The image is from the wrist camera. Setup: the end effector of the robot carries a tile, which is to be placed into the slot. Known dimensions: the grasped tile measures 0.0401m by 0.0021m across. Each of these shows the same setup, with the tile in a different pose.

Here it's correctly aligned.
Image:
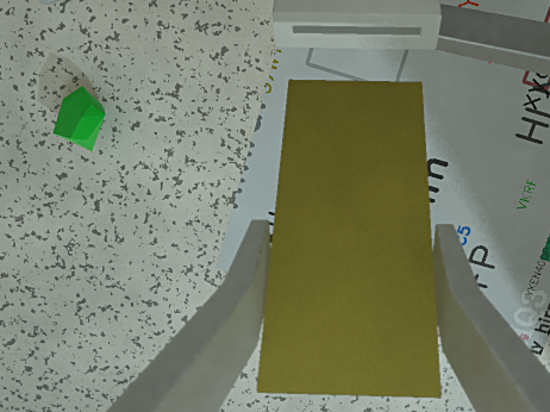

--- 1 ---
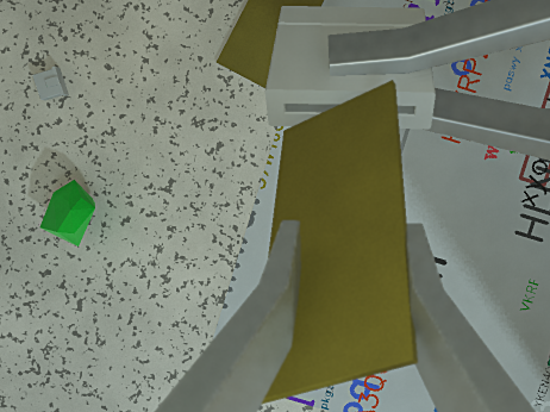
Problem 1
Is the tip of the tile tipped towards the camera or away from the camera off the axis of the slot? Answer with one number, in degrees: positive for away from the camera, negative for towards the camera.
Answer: 0.0

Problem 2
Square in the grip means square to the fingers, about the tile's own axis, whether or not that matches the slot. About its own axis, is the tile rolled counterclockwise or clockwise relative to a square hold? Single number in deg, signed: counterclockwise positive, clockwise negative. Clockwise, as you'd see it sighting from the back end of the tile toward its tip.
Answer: 31.3

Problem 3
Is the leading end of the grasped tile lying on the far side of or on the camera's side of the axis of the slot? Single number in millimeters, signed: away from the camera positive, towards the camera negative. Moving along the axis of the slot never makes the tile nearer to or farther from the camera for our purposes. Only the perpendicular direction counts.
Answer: -1.7

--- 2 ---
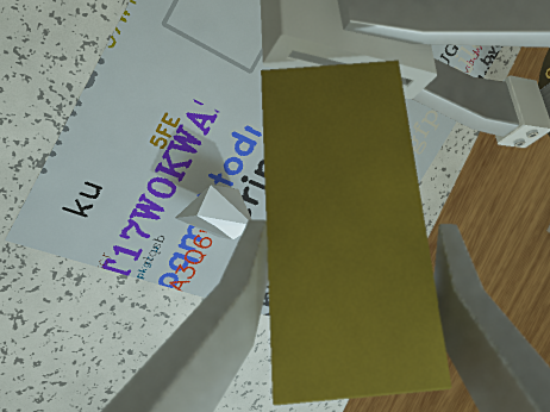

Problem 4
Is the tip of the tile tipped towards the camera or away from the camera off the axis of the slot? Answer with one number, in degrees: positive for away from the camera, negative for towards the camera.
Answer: 0.1

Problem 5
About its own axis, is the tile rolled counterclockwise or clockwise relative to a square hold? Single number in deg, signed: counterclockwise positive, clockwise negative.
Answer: -0.4

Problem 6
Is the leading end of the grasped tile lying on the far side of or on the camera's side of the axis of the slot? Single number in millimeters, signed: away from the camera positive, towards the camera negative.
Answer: -6.8

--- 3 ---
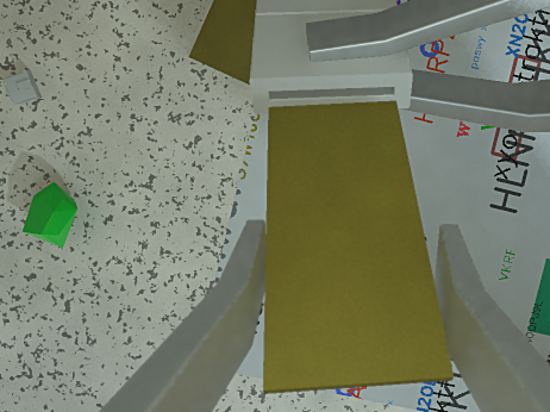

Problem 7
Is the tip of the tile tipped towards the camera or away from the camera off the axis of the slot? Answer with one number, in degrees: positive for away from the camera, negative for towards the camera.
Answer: -0.1

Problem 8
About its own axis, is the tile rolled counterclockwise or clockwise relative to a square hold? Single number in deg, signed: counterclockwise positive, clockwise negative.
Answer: 0.4

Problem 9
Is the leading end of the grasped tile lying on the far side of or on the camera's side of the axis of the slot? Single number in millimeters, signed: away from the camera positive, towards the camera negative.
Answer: -4.4
